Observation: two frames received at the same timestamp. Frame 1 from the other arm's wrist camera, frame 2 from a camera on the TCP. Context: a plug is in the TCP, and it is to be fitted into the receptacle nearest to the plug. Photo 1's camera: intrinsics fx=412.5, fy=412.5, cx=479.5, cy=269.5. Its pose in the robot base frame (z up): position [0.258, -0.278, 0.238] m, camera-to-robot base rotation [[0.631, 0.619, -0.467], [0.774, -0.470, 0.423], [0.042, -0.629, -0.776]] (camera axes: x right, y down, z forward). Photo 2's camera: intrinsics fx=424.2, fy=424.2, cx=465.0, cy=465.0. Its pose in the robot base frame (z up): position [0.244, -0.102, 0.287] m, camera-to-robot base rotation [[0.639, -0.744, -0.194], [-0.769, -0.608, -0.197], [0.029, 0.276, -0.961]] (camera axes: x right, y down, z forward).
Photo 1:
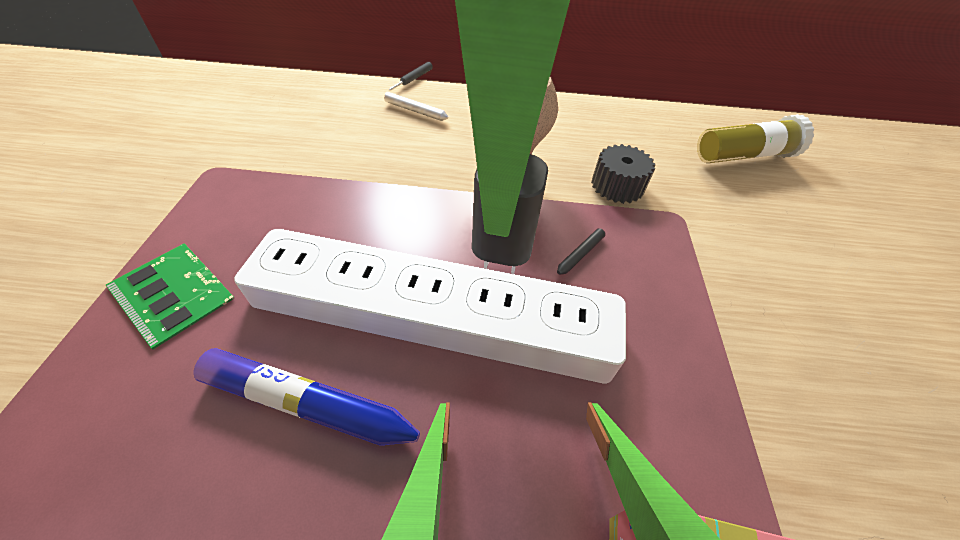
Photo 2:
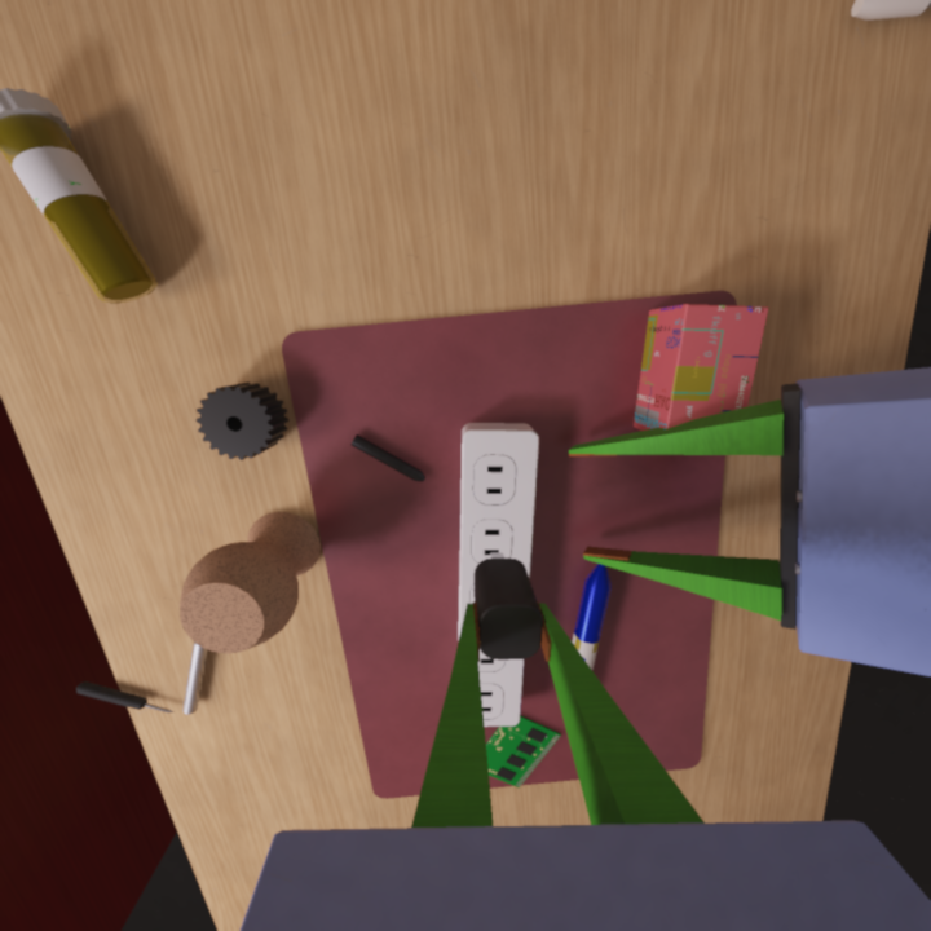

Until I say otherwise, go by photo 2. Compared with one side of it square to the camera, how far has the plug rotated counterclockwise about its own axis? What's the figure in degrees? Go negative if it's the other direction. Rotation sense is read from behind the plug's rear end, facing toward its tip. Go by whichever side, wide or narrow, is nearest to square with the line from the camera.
-13

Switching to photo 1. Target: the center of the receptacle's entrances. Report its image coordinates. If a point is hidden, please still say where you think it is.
[496, 297]

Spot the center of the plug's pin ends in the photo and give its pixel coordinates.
[500, 266]

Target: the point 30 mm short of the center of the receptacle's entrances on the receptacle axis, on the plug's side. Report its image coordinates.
[500, 260]

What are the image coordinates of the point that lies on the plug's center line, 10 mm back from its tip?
[501, 252]

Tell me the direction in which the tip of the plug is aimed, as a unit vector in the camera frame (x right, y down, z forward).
[-0.04, 0.62, 0.78]

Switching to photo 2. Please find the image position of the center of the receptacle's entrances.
[492, 542]

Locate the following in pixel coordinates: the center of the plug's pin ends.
[496, 564]

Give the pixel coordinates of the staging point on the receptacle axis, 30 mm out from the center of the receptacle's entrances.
[497, 569]

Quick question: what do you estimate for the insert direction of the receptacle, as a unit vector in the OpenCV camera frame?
[-0.03, -0.28, 0.96]

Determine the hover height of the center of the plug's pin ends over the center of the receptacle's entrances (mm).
25

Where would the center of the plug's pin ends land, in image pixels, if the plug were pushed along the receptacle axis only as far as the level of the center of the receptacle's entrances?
[492, 542]

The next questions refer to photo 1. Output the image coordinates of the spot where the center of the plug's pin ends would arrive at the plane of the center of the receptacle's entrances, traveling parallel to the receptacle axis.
[496, 297]

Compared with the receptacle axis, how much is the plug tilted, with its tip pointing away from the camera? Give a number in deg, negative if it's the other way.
0
